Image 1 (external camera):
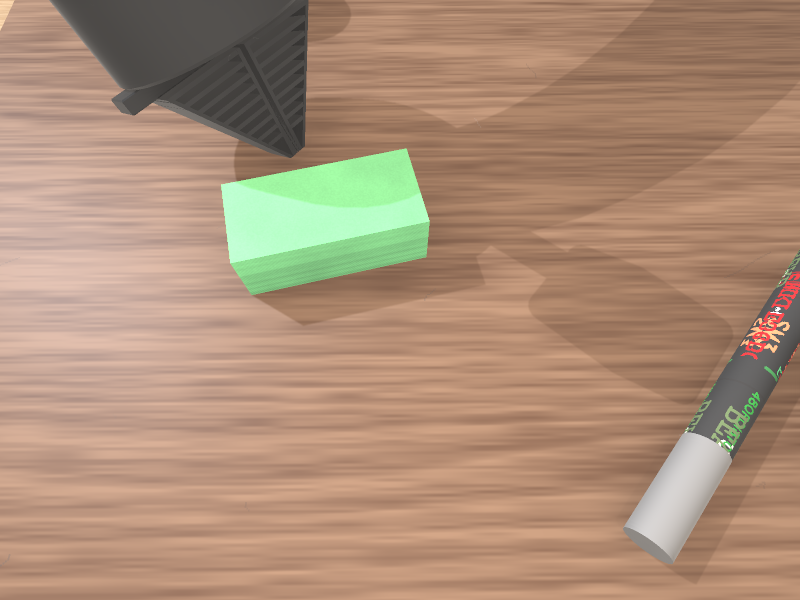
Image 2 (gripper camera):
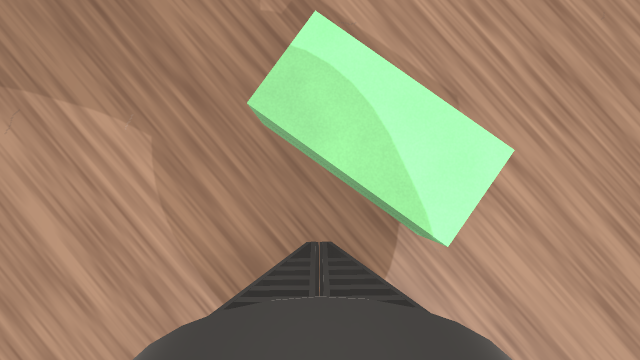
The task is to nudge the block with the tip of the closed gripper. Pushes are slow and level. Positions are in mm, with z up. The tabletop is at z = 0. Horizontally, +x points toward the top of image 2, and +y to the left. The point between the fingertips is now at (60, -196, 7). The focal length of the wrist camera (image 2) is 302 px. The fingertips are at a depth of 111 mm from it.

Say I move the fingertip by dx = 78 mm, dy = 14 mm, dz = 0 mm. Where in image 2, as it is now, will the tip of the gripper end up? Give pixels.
(281, 53)

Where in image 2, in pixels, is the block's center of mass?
(372, 135)

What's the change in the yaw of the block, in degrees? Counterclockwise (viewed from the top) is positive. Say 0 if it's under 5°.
-33
